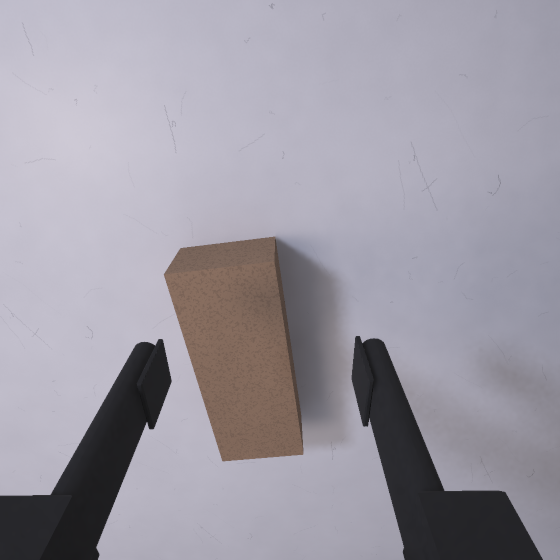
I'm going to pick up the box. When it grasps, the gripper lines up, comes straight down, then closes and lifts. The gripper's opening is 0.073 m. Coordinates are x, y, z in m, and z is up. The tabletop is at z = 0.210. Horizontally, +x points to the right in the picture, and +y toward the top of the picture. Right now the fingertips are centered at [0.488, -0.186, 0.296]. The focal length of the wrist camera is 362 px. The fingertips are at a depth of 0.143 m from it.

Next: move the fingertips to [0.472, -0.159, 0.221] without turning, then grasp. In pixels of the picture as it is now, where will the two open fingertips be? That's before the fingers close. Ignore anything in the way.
[167, 230] and [302, 228]

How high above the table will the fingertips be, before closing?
0.011 m

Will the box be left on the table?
Yes.

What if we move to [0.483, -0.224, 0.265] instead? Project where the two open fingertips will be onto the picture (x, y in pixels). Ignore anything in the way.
[184, 379] and [324, 377]

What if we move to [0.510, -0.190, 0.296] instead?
[223, 369] and [406, 367]

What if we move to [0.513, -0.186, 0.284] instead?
[232, 342] and [405, 339]

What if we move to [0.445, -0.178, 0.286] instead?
[66, 329] and [244, 327]

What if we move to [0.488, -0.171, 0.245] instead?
[191, 270] and [337, 267]

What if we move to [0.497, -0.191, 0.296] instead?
[190, 371] and [372, 369]

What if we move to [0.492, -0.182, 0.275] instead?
[186, 324] and [352, 321]

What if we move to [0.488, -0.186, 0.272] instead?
[182, 325] and [343, 323]
